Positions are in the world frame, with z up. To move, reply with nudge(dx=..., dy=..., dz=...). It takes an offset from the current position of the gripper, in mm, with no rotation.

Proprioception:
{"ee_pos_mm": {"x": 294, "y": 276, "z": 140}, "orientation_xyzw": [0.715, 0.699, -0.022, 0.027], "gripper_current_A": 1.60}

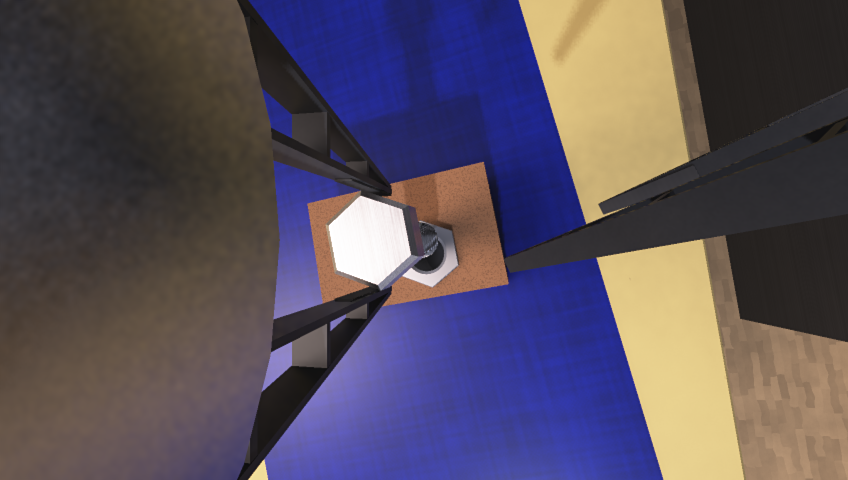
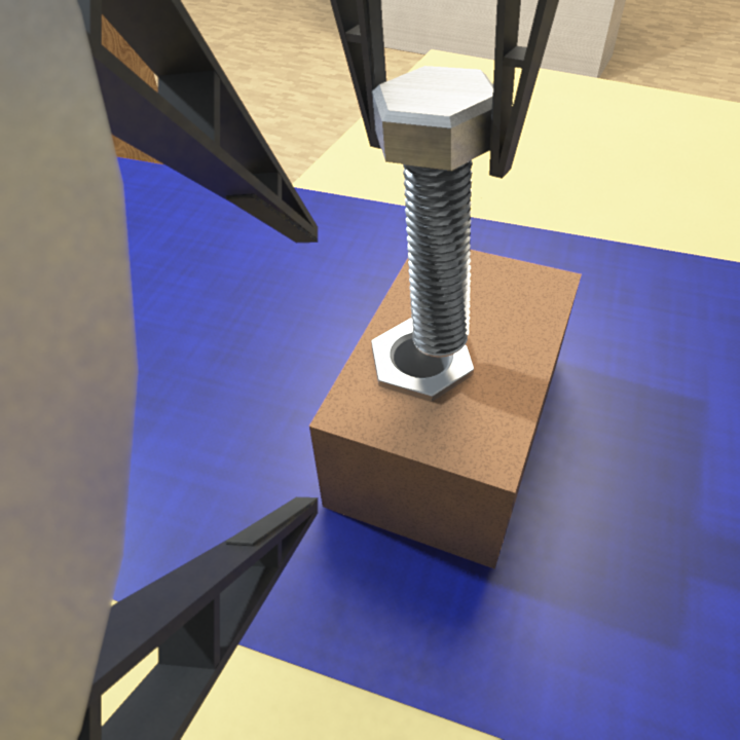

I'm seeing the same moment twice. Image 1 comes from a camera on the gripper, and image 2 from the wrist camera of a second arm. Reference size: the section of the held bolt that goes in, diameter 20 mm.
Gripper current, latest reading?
1.60 A

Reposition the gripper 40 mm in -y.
nudge(dx=0, dy=-40, dz=0)
